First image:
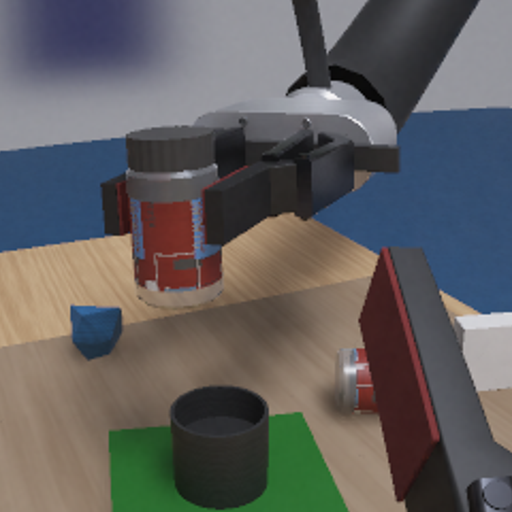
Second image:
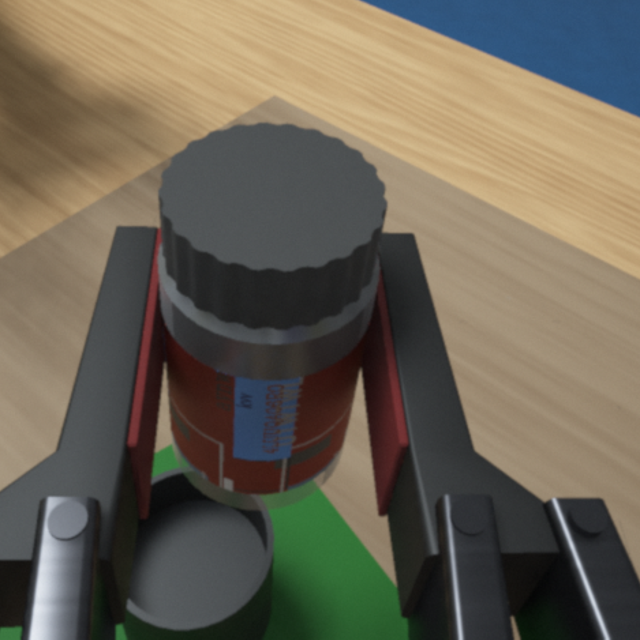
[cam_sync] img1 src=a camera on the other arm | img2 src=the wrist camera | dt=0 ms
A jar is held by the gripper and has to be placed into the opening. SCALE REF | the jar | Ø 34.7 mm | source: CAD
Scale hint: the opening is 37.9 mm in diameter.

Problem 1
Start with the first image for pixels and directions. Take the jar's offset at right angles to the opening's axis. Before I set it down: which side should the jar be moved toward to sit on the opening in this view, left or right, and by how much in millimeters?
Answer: Right, 14.2 millimeters
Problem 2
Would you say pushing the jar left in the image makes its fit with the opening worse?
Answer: Yes
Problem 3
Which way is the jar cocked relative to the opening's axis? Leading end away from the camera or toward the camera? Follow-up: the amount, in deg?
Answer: Toward, 1.5°
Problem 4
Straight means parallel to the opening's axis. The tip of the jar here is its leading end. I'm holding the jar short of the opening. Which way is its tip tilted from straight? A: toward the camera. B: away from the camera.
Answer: A
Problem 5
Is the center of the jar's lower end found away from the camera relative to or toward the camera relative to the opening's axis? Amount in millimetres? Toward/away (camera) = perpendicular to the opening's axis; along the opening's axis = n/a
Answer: Away, 8.8 mm
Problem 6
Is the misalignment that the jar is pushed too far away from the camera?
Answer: Yes
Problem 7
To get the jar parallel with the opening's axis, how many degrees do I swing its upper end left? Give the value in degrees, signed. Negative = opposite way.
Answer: -1.2
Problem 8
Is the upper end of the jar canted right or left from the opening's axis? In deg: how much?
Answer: Left, 1.2°
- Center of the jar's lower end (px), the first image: [179, 294]
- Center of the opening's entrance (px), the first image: [219, 409]
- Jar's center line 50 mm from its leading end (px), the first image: [171, 171]
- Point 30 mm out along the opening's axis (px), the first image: [217, 346]
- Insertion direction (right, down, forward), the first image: [0.02, 0.95, 0.33]
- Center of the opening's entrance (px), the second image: [190, 540]
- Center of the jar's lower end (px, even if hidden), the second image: [258, 433]
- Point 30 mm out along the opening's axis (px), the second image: [182, 478]
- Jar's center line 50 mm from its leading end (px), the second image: [269, 261]
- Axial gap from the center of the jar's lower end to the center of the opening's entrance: 49.3 mm
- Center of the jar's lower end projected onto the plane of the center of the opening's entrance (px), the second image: [258, 544]
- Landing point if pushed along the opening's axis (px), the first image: [185, 400]
